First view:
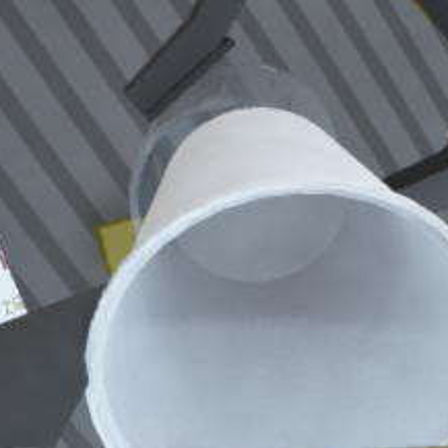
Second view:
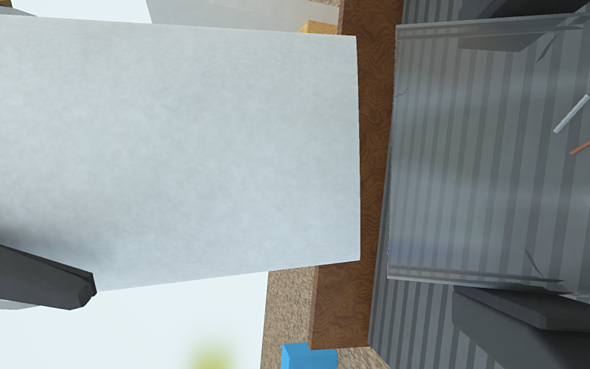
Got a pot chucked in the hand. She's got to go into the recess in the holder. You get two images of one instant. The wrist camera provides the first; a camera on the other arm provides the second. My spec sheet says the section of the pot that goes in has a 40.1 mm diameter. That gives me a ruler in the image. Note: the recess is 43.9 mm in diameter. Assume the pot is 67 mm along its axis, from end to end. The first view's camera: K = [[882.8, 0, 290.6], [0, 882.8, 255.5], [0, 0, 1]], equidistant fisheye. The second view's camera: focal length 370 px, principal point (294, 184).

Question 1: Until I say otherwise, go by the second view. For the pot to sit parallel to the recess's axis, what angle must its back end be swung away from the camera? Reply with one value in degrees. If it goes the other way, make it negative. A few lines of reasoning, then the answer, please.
If it were straight, the pot would be seen about 95° from end-on
It's seen about 89° from end-on
Its back end leans 95 - 89 = 6° nearer to the camera, so its tip points further from the camera
Answer: 6
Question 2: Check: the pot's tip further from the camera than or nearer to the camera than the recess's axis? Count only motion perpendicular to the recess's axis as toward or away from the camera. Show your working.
The second view: tip at (357, 151), recess at (391, 155)
The first view: tip at (256, 199), recess at (236, 202)
Let g be the gap along the axis, d the offset away from the second view's camera, and s the offset downward in the second view
s ≈ -0.7 mm
In the second view it looks 6.2 mm out along the axis: 1.0 g + 0.01 d = 6.2
In the first view it looks 4.1 mm across the axis (right is positive): -0.8 d + 0.6 s = 4.1
Solving: g = 6.3 mm, d = -5.6 mm
Answer: nearer
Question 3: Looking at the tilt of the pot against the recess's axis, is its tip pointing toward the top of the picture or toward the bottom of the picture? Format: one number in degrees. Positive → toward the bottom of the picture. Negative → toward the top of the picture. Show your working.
Tip at (357, 151)
50 mm back along its center line: (113, 159)
If it were straight, that would be at (128, 148)
The difference has a component of 10.9 px toward the bottom of the picture
At about 4.69 px/mm, that's 10.9 / 4.69 = 2.3 mm
Its back end leans asin(2.3 / 50) = 3° that way, so its tip points toward the top of the picture
Answer: -3
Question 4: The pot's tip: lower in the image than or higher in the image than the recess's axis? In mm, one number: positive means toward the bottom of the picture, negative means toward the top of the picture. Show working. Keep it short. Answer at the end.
Tip at (357, 151), recess at (391, 155)
Gap along the axis ≈ 6.3 mm
Pushed straight in, it lands at (391, 151)
Its miss has a component of 3.8 px toward the top of the picture
Scale that way ≈ 5.27 px/mm
Offset = 3.8 / 5.27 = 0.7 mm
Answer: -0.7
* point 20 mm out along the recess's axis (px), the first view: (232, 242)
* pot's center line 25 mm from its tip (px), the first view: (268, 250)
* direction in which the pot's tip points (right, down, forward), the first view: [-0.12, -0.44, 0.89]
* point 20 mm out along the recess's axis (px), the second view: (293, 153)
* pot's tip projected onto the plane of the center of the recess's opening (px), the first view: (257, 187)
